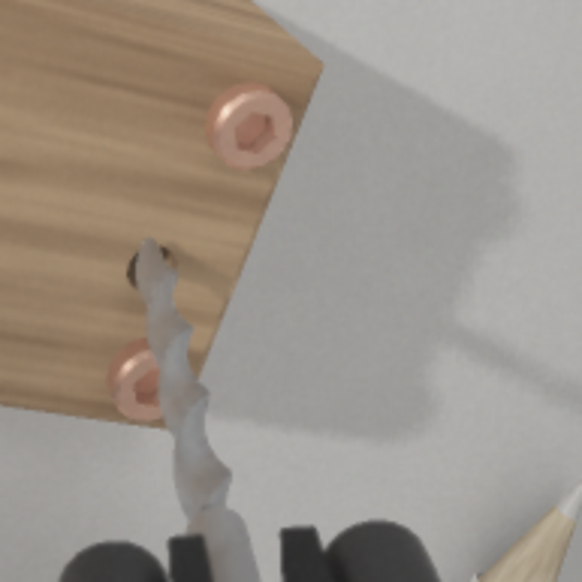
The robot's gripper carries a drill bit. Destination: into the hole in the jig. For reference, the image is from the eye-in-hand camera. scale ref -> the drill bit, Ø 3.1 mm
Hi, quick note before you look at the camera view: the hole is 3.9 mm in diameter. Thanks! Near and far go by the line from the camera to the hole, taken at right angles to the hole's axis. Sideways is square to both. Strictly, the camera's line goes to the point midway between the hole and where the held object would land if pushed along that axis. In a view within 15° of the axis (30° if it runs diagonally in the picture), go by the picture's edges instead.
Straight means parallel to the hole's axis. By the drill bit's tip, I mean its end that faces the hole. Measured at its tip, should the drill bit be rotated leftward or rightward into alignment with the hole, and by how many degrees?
Leftward, 8.3°
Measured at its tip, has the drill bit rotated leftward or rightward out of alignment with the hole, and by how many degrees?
Rightward, 8.3°
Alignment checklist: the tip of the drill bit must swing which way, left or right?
left
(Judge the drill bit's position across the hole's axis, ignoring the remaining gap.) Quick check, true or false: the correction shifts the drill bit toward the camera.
False
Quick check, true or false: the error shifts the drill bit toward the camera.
True
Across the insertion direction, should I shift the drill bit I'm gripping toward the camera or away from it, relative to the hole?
I should shift it away from the camera.
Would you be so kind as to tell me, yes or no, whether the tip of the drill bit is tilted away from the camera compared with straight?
Yes
